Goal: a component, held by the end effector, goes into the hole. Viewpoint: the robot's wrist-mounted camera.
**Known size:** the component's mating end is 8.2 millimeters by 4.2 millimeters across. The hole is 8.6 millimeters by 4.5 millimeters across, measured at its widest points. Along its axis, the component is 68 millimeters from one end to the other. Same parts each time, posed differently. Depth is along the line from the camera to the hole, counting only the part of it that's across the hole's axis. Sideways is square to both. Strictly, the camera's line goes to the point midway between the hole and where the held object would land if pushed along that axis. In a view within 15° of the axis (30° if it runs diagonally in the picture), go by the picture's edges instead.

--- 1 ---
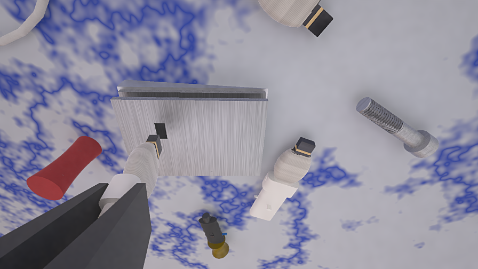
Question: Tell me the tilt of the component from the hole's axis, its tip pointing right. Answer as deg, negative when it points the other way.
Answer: 0.0
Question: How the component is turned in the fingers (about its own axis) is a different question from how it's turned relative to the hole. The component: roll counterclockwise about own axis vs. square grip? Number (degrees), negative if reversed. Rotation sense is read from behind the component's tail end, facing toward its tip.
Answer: 0.0
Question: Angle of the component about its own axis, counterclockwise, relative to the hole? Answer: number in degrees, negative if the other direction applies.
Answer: 0.0
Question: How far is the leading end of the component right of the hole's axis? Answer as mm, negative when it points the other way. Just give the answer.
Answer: 0
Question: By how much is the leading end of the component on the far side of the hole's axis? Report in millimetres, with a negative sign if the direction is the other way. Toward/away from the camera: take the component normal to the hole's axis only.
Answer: 0
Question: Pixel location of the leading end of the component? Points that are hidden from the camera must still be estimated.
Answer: (156, 141)
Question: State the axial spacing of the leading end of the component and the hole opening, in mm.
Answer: 9

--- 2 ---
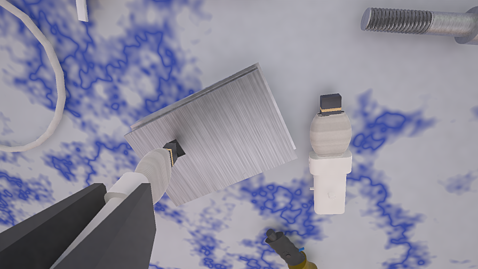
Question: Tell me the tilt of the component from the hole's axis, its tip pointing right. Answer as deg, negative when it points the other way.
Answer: 2.9
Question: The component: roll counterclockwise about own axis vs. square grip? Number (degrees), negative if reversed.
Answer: 0.2
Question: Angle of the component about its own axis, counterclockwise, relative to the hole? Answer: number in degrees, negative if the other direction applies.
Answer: -27.5
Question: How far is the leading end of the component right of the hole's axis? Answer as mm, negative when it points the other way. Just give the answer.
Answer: -1
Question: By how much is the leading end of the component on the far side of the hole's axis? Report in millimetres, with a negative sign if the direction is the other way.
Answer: -1
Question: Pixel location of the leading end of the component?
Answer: (172, 150)
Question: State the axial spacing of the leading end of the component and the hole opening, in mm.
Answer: 4
